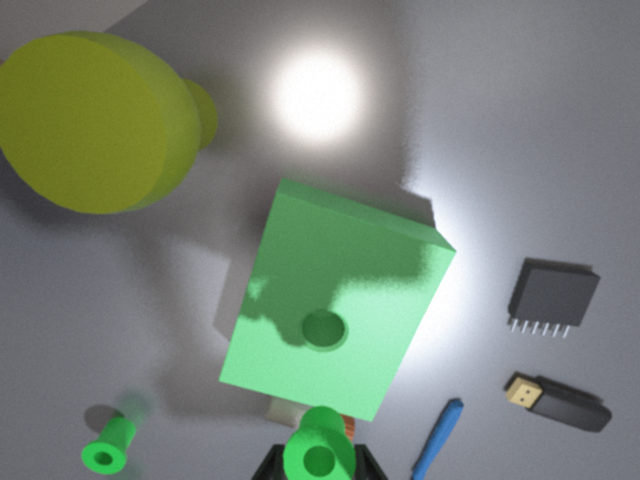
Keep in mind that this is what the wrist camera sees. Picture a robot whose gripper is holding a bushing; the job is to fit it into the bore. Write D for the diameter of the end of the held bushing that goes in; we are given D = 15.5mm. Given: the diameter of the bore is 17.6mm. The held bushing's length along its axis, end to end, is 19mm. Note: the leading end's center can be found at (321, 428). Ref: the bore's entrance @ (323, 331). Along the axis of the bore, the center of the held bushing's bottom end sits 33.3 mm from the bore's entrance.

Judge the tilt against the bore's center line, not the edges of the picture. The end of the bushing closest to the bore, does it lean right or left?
It leans right.
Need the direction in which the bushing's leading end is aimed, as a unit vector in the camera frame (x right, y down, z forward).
[0.05, -0.04, 1.00]
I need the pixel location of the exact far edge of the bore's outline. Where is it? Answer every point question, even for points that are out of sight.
(323, 349)
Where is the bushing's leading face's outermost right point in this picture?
(344, 428)
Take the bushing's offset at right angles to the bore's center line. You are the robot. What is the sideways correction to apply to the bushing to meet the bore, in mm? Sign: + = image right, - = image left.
+1.1 mm
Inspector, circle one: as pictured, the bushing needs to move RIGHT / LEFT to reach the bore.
Right
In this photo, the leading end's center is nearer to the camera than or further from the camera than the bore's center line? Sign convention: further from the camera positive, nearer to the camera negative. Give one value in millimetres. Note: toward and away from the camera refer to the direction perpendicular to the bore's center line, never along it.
16.1
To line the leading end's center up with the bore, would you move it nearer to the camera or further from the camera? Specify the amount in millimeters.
16.1 mm nearer
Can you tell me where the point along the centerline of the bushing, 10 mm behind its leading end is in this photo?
(320, 444)
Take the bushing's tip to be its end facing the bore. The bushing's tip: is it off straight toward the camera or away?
Away, by 19°.
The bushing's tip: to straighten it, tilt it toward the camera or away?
Toward, by 19°.
